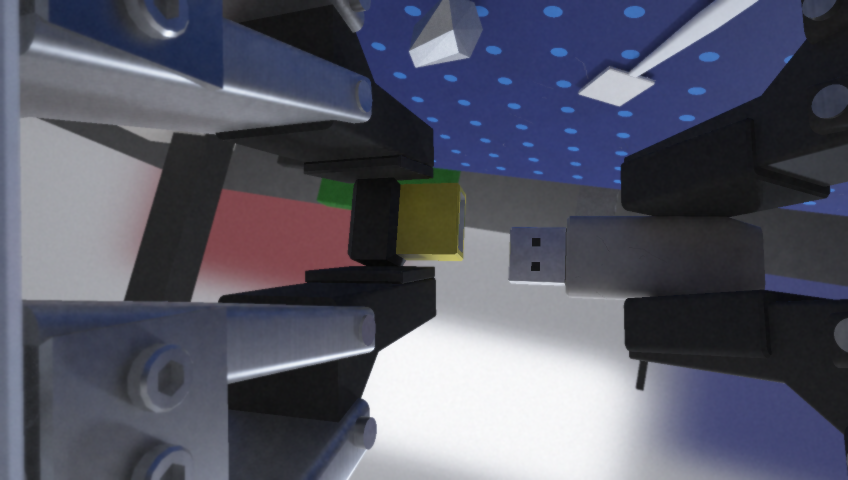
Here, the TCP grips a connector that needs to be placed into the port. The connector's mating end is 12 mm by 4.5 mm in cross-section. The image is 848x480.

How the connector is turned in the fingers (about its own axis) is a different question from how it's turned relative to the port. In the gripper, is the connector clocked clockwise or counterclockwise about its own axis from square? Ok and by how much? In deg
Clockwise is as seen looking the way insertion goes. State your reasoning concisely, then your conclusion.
Across its tip, its midline runs from (509, 282) to (511, 228)
Square in the fingers, that would run from (509, 282) to (511, 228)
So it's rolled about 0°
Answer: 0°

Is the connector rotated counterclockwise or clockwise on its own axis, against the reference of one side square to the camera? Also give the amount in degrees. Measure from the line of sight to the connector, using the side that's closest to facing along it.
clockwise, 9°

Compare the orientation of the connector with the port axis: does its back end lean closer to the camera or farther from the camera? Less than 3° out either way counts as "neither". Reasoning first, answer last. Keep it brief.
If it were straight, the connector would be seen about 84° from end-on
It's seen about 83° from end-on
Its back end leans 84 - 83 = 1° closer to the camera, so its tip points farther from the camera
Answer: neither

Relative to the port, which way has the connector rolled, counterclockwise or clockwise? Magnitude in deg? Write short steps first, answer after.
Across its tip, its midline runs from (509, 282) to (511, 228)
Matched to the port, that would run from (509, 282) to (511, 229)
So it's rolled about 1° counterclockwise
Answer: counterclockwise, 1°

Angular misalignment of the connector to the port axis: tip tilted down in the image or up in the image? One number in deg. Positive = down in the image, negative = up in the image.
-1

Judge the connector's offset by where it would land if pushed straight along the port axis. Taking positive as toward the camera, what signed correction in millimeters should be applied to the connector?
+6.5 mm

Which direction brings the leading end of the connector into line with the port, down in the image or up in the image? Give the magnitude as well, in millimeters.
up, 7.1 mm

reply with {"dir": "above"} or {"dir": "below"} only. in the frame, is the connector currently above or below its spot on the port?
{"dir": "below"}
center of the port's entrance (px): (461, 222)
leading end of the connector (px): (510, 255)
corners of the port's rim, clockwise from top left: (460, 191), (465, 197), (462, 253), (458, 249)
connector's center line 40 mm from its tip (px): (712, 260)
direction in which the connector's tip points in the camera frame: [-0.96, -0.02, 0.28]
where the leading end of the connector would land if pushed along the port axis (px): (467, 255)
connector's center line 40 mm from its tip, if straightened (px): (711, 257)
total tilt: 1°
